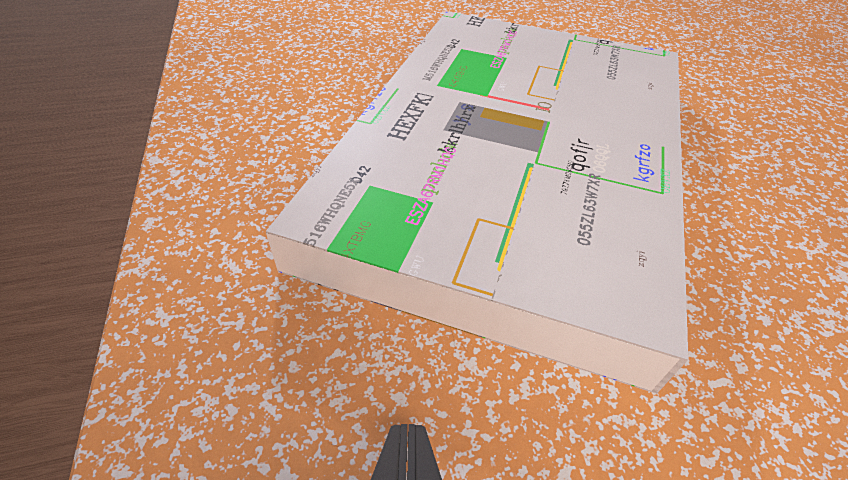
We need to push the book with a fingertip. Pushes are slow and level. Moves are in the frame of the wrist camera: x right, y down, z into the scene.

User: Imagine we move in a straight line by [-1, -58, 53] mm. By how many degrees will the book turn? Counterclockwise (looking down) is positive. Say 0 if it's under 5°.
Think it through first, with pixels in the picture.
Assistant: The push goes from [407, 431] to [410, 239].
In the picture, it goes mostly up.
The center of mass is at [517, 140]. Projected to the push's height, it's at [516, 144].
The push's line passes left of the center of mass.
Pushing up, left of the center of mass, turns it clockwise.
Answer: -7

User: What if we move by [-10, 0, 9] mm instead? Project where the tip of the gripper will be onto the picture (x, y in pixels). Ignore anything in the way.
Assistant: [377, 420]
